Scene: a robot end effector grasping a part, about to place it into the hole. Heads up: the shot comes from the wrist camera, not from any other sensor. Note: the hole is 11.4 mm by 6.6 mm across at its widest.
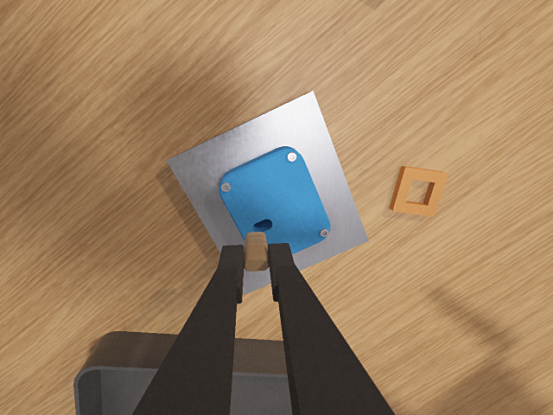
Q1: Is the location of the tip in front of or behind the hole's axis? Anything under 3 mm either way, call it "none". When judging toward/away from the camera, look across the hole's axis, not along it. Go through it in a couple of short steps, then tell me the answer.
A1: Tip at [255, 237], hole at [262, 226]
Gap along the axis ≈ 9.2 mm
Pushed straight in, it lands at [255, 230]
Its miss has a component of 3.2 px away from the viewer
Scale that way ≈ 1.64 px/mm
Offset = 3.2 / 1.64 = 2.0 mm
So: none
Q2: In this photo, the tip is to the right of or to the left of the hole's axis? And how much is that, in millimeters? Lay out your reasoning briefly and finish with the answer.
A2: Tip at [255, 237], hole at [262, 226]
Gap along the axis ≈ 9.2 mm
Pushed straight in, it lands at [255, 230]
Its miss has a component of 7.5 px to the left
Scale that way ≈ 1.78 px/mm
Offset = 7.5 / 1.78 = 4.2 mm
So: 4.2 mm left
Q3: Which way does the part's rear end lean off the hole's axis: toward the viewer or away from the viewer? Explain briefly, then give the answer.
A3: If it were straight, the part would be seen about 24° from end-on
It's seen about 21° from end-on
Its rear end leans 24 - 21 = 3° toward the viewer, so its tip points away from the viewer
So: Toward
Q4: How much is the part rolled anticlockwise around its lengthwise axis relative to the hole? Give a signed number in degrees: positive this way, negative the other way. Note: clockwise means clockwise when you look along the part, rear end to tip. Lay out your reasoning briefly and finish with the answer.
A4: Across its tip, its midline runs from [246, 237] to [264, 236]
Matched to the hole, that would run from [247, 240] to [263, 233]
So it's rolled about 24° clockwise
So: -24
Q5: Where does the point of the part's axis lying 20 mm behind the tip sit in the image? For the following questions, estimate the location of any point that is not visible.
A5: [256, 252]
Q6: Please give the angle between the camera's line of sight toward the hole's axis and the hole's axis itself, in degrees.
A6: 23
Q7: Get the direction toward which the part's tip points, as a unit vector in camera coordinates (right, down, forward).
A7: [-0.08, -0.27, 0.96]
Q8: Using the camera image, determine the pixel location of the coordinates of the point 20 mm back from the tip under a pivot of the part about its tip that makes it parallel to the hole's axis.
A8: [256, 254]
